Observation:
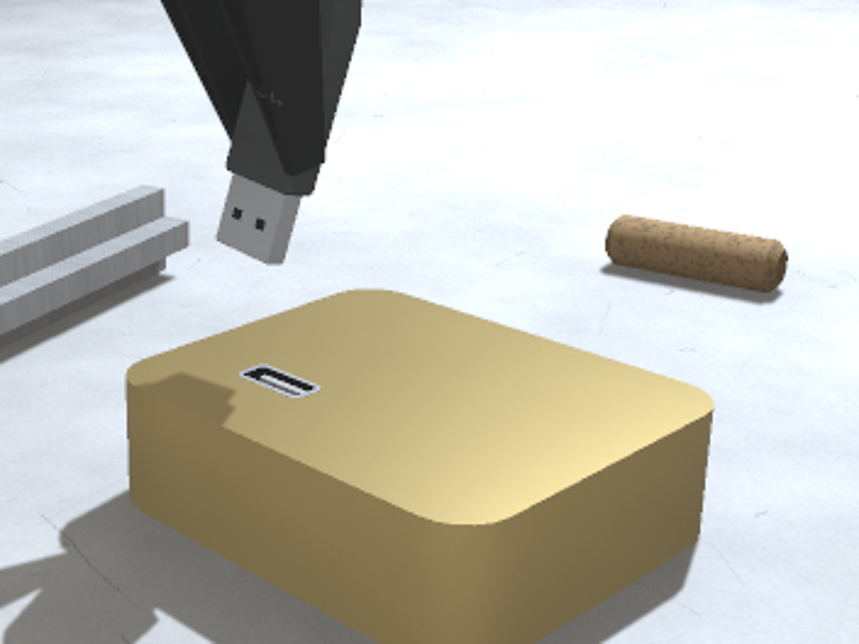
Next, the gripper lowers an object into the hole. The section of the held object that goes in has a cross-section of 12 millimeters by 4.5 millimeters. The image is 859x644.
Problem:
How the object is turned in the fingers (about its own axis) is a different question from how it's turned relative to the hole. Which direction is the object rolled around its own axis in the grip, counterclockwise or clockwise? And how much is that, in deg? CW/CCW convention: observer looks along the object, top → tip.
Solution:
22° counterclockwise
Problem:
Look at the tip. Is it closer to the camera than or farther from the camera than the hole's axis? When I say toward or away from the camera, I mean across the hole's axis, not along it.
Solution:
Farther
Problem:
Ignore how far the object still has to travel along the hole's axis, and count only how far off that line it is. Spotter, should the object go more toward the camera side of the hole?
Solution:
Yes
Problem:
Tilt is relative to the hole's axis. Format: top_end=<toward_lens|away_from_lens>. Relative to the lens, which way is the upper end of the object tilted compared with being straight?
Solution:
top_end=away_from_lens
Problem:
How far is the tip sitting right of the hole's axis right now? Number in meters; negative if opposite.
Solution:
-0.005
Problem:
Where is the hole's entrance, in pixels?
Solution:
(279, 381)
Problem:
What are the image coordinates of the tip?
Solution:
(248, 252)
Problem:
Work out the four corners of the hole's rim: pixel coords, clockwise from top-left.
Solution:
(241, 374), (263, 366), (317, 388), (295, 396)
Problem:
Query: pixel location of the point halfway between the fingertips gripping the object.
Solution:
(279, 156)
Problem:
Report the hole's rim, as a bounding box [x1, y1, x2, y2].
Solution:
[241, 366, 317, 396]
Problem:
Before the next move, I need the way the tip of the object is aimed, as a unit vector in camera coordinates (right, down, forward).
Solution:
[-0.24, 0.94, 0.25]
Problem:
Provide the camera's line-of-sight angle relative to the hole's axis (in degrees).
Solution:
67
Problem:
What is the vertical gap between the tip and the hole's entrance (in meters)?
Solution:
0.019
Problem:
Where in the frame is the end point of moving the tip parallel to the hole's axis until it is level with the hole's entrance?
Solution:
(249, 358)
